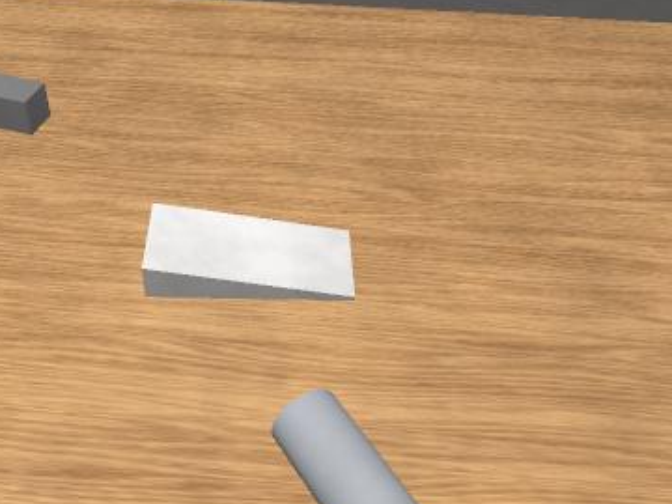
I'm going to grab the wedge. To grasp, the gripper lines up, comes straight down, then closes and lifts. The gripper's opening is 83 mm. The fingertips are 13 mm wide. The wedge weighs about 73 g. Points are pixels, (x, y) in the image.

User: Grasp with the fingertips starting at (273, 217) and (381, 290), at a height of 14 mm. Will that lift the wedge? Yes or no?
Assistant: No
